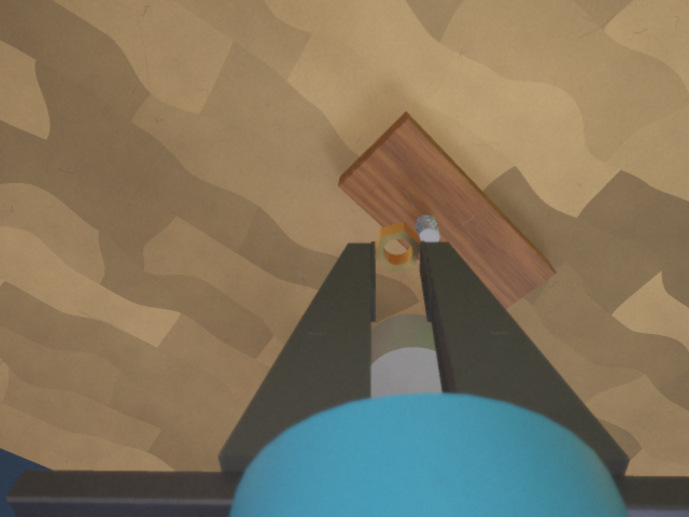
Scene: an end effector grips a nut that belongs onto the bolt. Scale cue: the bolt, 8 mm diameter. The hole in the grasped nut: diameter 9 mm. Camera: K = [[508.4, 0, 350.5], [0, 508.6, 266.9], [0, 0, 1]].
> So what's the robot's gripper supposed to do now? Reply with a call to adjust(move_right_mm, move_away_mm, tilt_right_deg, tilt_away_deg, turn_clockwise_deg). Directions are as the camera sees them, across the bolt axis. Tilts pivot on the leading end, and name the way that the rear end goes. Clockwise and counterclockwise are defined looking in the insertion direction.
adjust(10.7, 10.7, 0, 0, 0)
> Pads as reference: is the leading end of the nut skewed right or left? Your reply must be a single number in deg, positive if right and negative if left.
0
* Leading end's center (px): (397, 242)
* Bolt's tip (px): (428, 238)
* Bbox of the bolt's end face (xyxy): [418, 228, 439, 247]
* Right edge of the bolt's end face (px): (439, 236)
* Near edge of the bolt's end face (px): (427, 228)
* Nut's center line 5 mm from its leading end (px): (397, 249)
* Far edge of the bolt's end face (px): (430, 247)
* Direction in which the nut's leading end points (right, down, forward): [0.04, -0.49, 0.87]
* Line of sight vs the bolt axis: 27°
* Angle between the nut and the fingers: 0°
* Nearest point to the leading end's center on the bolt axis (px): (434, 266)
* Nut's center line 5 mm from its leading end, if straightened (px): (397, 249)
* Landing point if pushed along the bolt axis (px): (394, 215)
